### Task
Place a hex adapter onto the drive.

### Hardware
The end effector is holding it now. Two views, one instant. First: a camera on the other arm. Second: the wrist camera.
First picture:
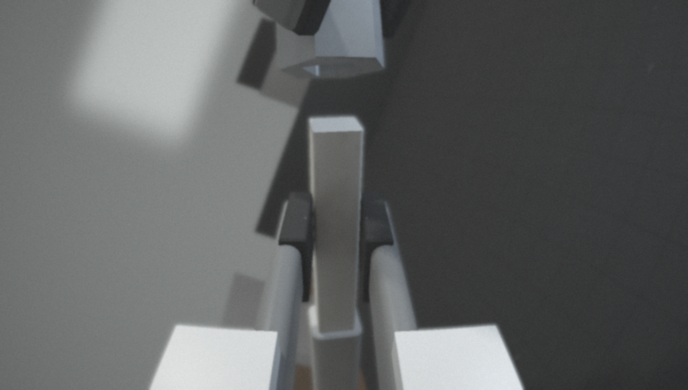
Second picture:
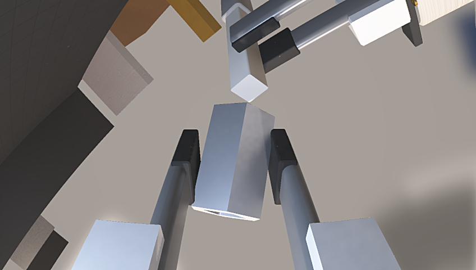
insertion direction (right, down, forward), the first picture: [-0.02, 0.89, 0.46]

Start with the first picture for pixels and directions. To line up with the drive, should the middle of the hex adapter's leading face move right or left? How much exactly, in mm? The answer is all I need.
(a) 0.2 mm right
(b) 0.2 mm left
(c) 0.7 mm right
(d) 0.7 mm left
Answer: c

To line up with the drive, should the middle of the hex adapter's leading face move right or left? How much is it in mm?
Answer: 0.7 mm right
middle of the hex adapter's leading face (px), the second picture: (242, 117)
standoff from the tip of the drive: 13.6 mm
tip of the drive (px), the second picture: (249, 88)
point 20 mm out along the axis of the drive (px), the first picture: (335, 47)

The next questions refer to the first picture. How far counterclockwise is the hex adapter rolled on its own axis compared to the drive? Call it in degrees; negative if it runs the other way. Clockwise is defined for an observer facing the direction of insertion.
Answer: -23

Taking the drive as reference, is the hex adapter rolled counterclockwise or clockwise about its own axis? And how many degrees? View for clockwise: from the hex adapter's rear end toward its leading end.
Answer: 23° clockwise
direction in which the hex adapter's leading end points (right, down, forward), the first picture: [0.05, 0.99, 0.12]

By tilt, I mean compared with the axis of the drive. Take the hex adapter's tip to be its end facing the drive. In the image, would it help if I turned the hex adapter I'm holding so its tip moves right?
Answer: No
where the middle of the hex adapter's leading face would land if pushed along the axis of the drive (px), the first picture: (332, 117)
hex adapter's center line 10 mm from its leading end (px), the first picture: (331, 33)
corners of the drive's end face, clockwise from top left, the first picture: (309, 118), (354, 116), (364, 130), (313, 132)
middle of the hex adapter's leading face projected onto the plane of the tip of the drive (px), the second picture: (240, 95)
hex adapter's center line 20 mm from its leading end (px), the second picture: (234, 161)

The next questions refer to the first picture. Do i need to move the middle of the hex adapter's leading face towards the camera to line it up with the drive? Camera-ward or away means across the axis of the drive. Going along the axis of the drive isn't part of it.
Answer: yes
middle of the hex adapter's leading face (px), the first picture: (332, 69)
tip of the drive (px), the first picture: (335, 123)

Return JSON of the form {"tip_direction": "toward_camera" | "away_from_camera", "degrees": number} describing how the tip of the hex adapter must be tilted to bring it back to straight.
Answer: {"tip_direction": "away_from_camera", "degrees": 21}
